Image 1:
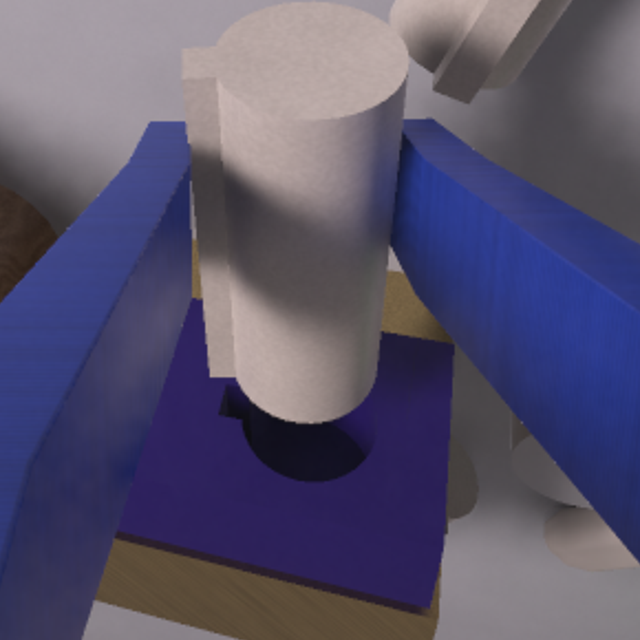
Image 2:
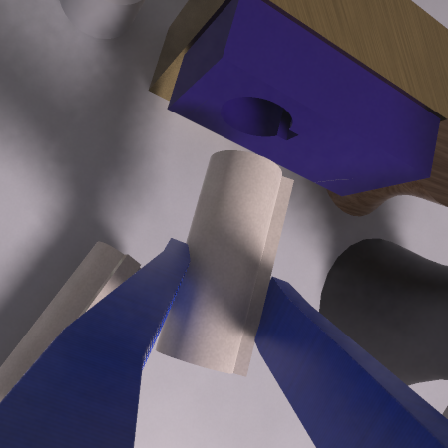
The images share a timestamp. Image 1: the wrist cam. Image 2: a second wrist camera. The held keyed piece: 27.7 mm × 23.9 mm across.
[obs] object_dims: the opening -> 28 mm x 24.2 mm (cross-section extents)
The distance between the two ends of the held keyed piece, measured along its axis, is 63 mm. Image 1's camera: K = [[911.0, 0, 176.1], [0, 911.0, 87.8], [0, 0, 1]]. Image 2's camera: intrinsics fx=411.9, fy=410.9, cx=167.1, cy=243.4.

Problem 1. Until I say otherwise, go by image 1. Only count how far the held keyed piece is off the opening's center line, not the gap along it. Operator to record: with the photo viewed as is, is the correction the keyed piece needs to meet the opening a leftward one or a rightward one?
Rightward
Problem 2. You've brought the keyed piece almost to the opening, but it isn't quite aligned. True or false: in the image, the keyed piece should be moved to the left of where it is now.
False
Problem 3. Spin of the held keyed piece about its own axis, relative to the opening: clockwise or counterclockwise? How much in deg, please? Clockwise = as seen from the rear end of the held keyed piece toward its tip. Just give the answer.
Counterclockwise, 15°
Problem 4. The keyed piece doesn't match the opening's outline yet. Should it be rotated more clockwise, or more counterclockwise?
It should be rotated more clockwise.
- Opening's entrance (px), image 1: (308, 416)
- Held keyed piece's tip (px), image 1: (304, 357)
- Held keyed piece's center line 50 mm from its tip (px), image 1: (308, 135)
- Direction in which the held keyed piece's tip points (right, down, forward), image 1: [0.08, 0.77, 0.63]
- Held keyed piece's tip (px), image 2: (245, 168)
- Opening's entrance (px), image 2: (255, 118)
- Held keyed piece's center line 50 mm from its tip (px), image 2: (205, 318)
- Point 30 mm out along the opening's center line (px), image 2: (233, 201)
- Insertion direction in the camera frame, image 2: [0.28, -0.94, 0.18]
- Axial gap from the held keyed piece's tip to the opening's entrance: 17.7 mm
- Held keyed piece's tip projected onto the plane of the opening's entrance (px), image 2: (258, 119)
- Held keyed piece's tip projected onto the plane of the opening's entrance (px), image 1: (303, 415)
